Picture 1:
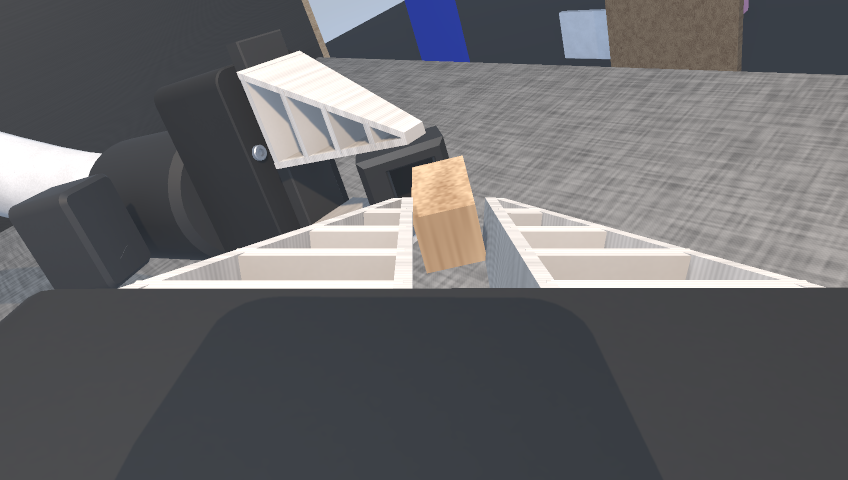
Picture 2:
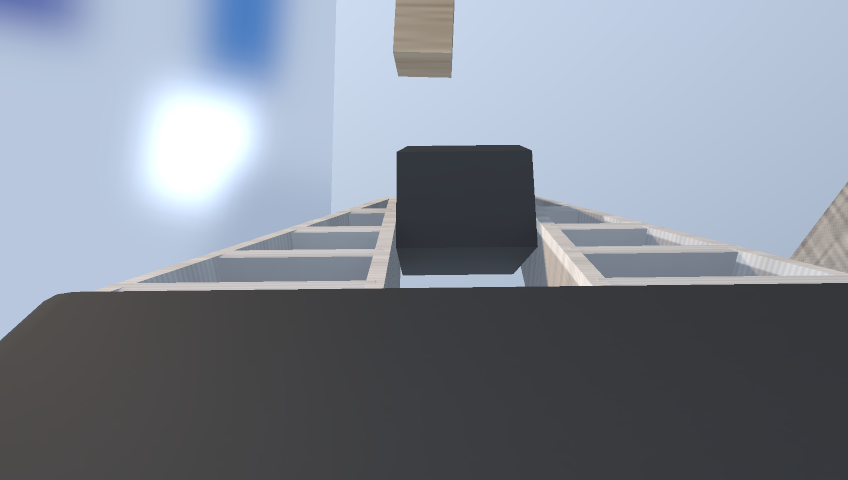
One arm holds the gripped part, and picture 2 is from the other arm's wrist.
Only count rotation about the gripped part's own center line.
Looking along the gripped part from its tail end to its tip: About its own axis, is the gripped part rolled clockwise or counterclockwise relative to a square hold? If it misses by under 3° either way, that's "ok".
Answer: Counterclockwise
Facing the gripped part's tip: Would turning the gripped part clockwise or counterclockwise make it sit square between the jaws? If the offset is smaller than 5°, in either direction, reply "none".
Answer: Counterclockwise
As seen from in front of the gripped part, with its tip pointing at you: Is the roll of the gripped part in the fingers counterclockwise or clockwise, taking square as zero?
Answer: Clockwise
